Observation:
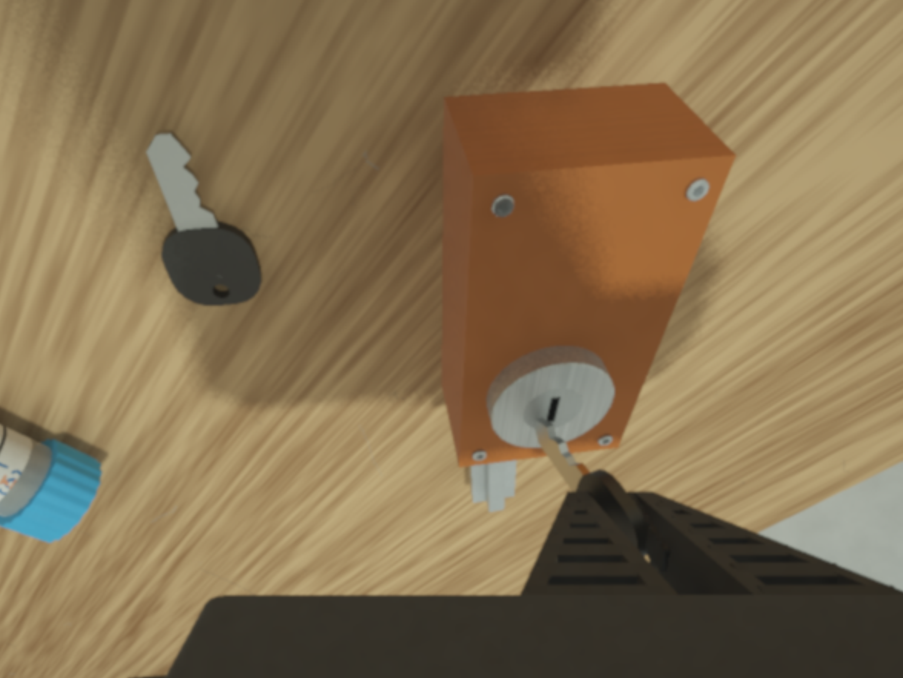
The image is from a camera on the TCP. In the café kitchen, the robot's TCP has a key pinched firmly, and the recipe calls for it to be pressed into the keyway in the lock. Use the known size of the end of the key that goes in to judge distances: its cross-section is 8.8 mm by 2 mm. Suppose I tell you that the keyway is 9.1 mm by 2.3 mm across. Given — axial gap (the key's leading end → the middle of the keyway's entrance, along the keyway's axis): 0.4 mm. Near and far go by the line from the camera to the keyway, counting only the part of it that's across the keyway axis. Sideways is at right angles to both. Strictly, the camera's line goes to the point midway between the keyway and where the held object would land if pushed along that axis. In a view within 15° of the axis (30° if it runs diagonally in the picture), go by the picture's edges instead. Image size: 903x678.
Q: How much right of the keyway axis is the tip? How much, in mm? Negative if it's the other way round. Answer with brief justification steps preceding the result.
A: Tip at [538, 422], keyway at [552, 409]
Gap along the axis ≈ 0.4 mm
Pushed straight in, it lands at [537, 420]
Its miss has a component of 17.8 px left
Scale that way ≈ 4.15 px/mm
Offset = 17.8 / 4.15 = 4.3 mm
So: -4.3
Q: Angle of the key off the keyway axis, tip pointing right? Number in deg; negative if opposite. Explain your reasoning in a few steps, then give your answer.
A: Tip at [538, 422]
20 mm back along its center line: [582, 483]
If it were straight, that would be at [560, 489]
The difference has a component of 22.1 px right
At about 4.5 px/mm, that's 22.1 / 4.5 = 4.9 mm
Its rear end leans asin(4.9 / 20) = 14° that way, so its tip points left
So: -14
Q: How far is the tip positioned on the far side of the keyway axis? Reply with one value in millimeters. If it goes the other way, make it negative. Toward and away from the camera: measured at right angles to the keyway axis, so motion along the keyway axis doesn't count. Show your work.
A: Tip at [538, 422], keyway at [552, 409]
Gap along the axis ≈ 0.4 mm
Pushed straight in, it lands at [537, 420]
Its miss has a component of 5.4 px farther from the camera
Scale that way ≈ 2.48 px/mm
Offset = 5.4 / 2.48 = 2.2 mm
So: +2.2
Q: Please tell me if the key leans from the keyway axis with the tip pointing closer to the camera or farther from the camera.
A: Closer
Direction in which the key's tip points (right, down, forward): [-0.40, -0.72, 0.56]
